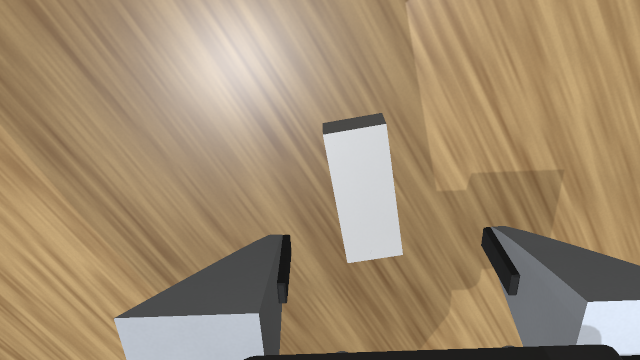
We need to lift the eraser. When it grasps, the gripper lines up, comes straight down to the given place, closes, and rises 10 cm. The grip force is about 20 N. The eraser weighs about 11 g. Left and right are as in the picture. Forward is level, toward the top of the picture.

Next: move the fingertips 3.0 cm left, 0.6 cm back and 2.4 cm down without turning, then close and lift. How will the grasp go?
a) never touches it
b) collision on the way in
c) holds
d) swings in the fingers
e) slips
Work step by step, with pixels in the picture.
Open fingertips: (217, 221) and (382, 215)
Their height above the table: 0.7 cm
Way in: a finger hits the eraser at (384, 214).
Answer: b

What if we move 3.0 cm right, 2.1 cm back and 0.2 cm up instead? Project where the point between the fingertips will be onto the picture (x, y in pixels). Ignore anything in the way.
(469, 293)

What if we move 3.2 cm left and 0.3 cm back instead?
(288, 246)

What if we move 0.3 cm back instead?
(385, 247)
